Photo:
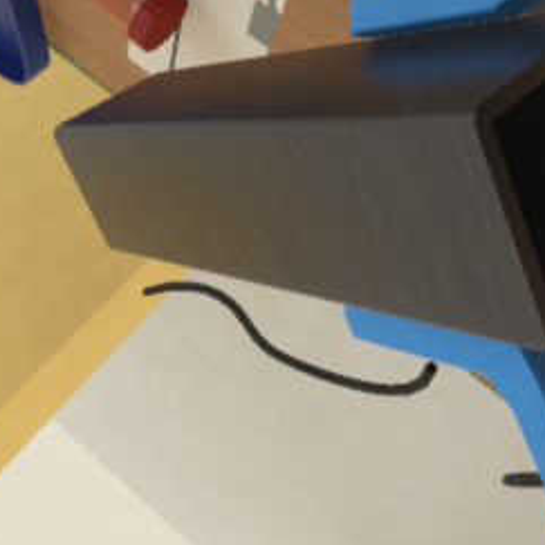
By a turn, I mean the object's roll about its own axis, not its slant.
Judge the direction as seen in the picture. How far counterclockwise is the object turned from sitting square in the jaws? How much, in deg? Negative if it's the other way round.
29
